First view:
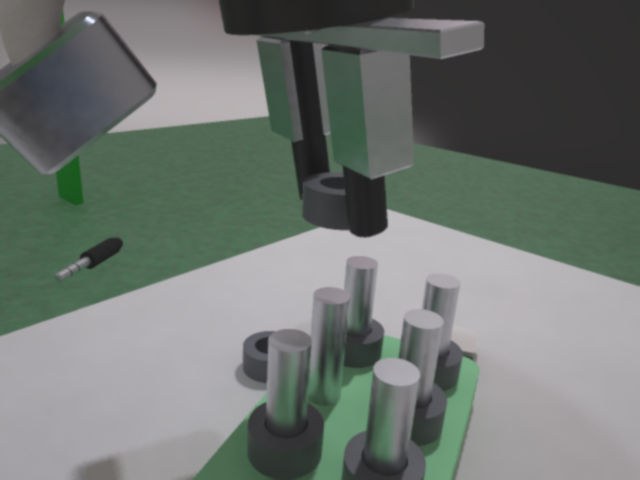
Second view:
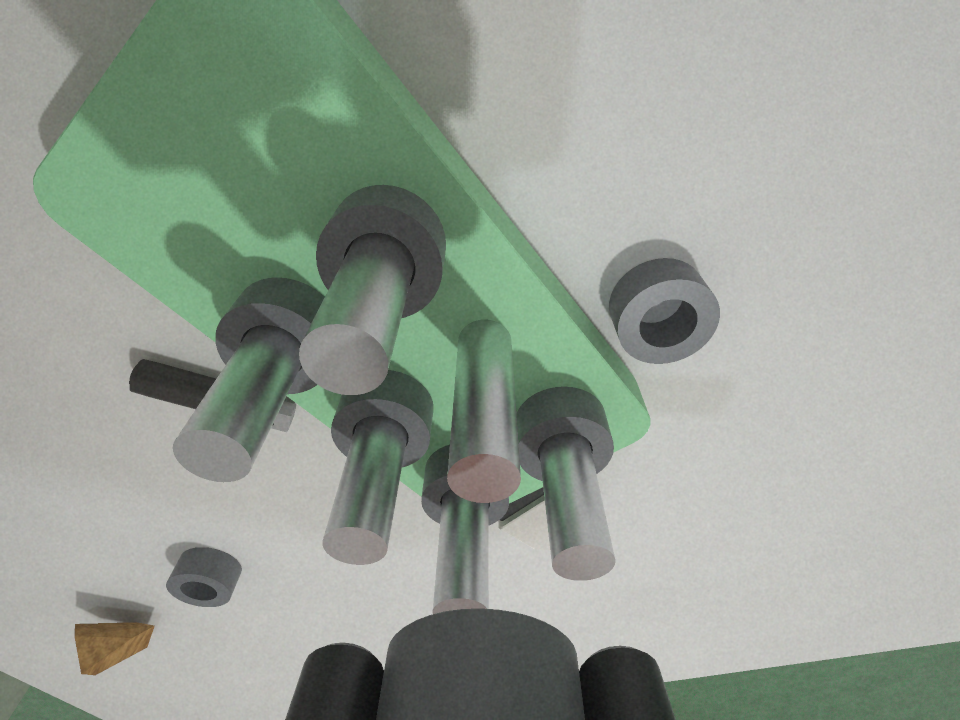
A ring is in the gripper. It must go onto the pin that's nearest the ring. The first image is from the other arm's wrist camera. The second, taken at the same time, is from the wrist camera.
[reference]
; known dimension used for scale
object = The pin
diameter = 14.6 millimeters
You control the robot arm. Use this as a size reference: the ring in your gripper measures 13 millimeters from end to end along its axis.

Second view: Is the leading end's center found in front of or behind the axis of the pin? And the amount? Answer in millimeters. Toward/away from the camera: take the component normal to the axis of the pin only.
0 mm
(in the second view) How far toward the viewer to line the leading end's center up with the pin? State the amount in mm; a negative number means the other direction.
0
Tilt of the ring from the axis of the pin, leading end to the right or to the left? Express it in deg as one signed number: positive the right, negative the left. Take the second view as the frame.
0.8
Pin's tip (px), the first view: [331, 295]
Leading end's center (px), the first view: [338, 216]
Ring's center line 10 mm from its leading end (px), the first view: [340, 191]
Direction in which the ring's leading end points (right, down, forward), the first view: [-0.05, 0.92, 0.39]
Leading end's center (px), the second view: [481, 657]
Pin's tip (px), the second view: [484, 479]
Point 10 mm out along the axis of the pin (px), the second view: [483, 522]
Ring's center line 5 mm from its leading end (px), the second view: [481, 695]
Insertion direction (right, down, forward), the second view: [0.01, -0.60, 0.80]
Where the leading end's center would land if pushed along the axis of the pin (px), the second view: [483, 480]
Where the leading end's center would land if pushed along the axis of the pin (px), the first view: [332, 295]
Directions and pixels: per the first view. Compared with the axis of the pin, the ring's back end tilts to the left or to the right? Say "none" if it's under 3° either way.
none
